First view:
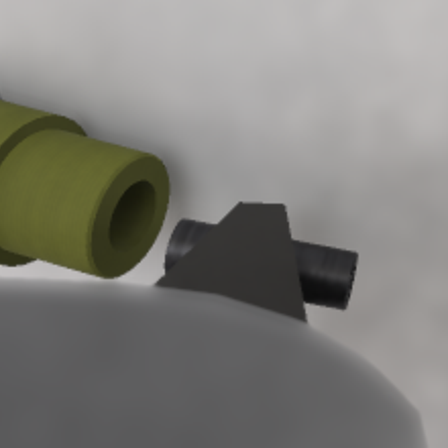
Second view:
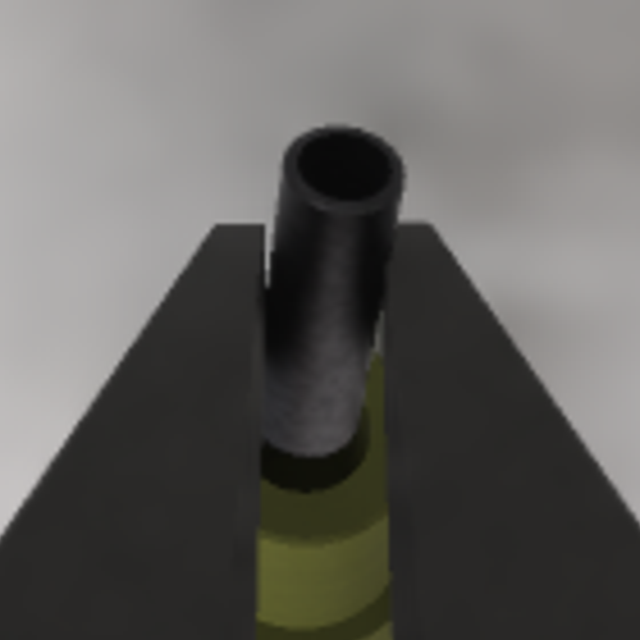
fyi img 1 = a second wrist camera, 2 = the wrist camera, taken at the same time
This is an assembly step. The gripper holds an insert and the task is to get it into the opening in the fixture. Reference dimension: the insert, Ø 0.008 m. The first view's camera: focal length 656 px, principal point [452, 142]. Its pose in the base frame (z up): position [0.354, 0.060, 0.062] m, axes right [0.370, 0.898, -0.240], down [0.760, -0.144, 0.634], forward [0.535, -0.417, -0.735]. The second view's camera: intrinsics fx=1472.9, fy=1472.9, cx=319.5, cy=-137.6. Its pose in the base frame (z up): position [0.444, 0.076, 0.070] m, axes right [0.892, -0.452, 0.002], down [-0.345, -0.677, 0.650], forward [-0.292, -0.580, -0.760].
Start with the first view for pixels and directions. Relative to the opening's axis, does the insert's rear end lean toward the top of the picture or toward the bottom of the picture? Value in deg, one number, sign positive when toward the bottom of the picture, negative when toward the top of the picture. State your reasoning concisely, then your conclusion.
Tip at [177, 247]
20 mm back along its center line: [323, 275]
If it were straight, that would be at [316, 286]
The difference has a component of 11.7 px toward the top of the picture
At about 7.68 px/mm, that's 11.7 / 7.68 = 1.5 mm
Its rear end leans asin(1.5 / 20) = 4° that way, so its tip points toward the bottom of the picture
So: -4

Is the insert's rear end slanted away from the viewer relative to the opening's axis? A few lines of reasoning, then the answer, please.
Tip at [177, 247]
20 mm back along its center line: [323, 275]
If it were straight, that would be at [316, 286]
The difference has a component of 5.3 px away from the viewer
At about 1.83 px/mm, that's 5.3 / 1.83 = 2.9 mm
Its rear end leans asin(2.9 / 20) = 8° that way, so its tip points toward the viewer
So: Yes

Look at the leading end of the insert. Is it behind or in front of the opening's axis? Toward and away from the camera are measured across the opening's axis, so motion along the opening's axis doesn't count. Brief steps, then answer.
The first view: tip at [177, 247], opening at [133, 216]
The second view: tip at [305, 407], opening at [304, 428]
Let g be the gap along the axis, d the offset away from the first view's camera, and s the offset downward in the first view
s ≈ 2.5 mm
In the first view it looks 6.5 mm out along the axis: 0.87 g + 0.49 d - 0.01 s = 6.5
In the second view it looks 0.0 mm across the axis (right is positive): 0.81 d + 0.58 s = 0.0
Solving: g = 8.5 mm, d = -1.8 mm
So: In front
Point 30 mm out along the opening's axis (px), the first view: [336, 271]
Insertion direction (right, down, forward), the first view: [-0.97, -0.24, 0.11]
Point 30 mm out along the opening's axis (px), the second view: [315, 191]
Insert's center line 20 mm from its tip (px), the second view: [337, 211]
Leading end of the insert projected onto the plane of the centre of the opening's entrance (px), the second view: [303, 465]
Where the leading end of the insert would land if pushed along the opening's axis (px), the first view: [120, 231]
